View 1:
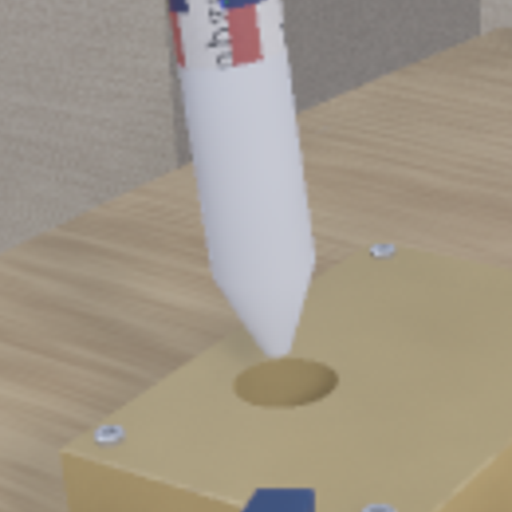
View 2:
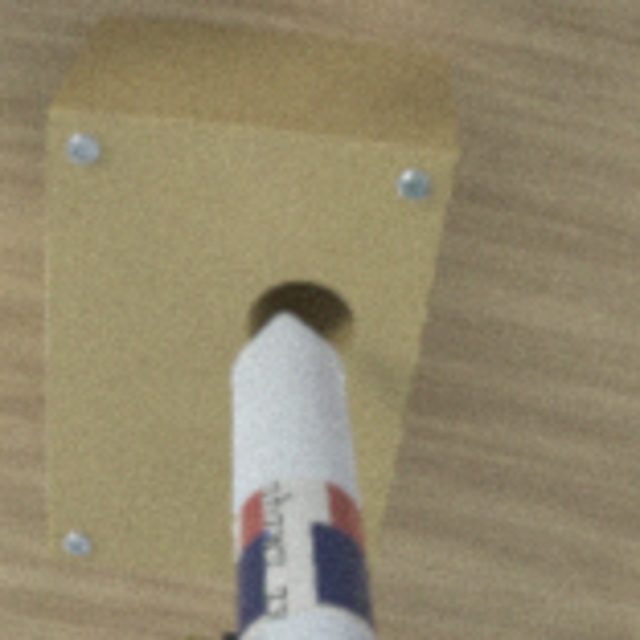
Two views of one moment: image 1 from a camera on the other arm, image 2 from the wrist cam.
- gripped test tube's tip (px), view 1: (277, 351)
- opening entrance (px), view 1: (285, 382)
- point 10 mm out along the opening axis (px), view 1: (281, 325)
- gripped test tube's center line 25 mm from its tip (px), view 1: (252, 196)
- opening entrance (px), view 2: (301, 326)
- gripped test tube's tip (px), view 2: (284, 325)
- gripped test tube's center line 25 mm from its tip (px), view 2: (291, 423)
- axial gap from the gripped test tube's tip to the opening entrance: 8.3 mm
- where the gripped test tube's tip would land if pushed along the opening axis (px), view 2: (288, 297)
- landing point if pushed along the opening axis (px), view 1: (280, 399)
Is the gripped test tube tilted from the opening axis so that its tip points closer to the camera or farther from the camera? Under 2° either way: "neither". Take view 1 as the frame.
closer
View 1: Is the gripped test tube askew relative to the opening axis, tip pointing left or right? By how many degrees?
5° right
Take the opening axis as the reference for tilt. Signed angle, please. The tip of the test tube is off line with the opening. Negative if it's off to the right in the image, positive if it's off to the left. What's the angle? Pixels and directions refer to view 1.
-5°
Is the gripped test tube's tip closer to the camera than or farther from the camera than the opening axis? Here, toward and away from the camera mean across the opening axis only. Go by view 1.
closer
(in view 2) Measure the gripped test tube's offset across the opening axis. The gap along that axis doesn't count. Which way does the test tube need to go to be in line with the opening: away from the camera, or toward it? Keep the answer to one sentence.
It needs to go away from the camera.
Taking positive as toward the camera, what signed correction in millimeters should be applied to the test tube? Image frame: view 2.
-5.0 mm
